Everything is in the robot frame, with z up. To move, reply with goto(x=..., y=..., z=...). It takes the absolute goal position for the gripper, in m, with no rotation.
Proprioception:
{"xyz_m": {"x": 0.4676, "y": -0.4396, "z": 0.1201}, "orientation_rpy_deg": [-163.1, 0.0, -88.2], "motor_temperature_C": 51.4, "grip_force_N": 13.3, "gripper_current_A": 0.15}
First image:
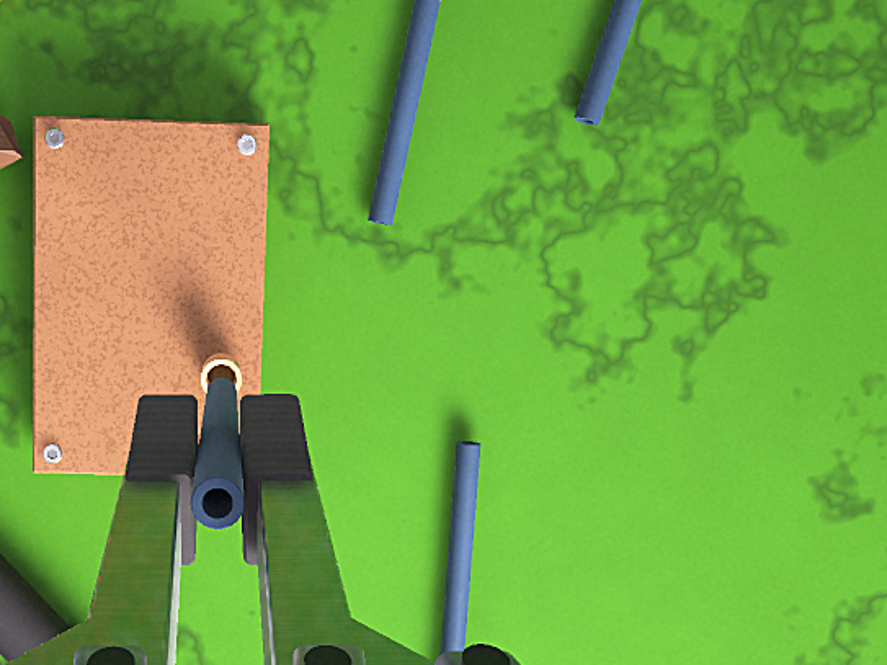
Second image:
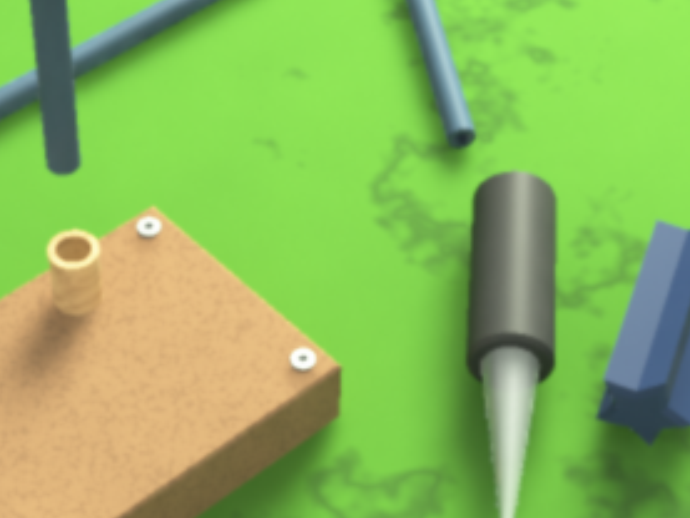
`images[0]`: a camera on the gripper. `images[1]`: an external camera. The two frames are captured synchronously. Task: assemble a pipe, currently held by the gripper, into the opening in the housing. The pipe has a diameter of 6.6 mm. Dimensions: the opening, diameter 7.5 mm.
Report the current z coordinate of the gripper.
0.1201 m
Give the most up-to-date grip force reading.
13.3 N
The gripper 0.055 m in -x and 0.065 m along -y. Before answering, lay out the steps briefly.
Now at {"x": 0.4676, "y": -0.4396, "z": 0.1201}
Move by {"x": -0.0550, "y": -0.0650, "z": 0.0000}
x: 0.4676 - 0.0550 = 0.4126
y: -0.4396 - 0.0650 = -0.5046
z: 0.1201 + 0.0000 = 0.1201
Answer: goto(x=0.4126, y=-0.5046, z=0.1201)
